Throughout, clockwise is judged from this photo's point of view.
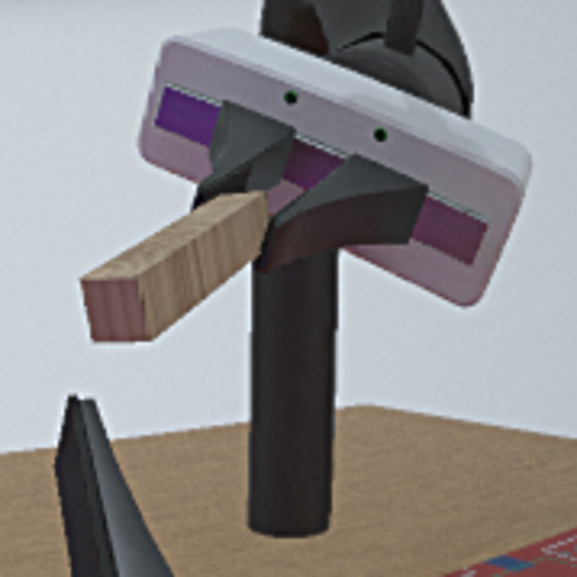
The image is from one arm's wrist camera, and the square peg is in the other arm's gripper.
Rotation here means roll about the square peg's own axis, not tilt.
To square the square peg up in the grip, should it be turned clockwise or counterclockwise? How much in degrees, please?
28° clockwise
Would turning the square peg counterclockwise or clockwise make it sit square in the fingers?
Clockwise
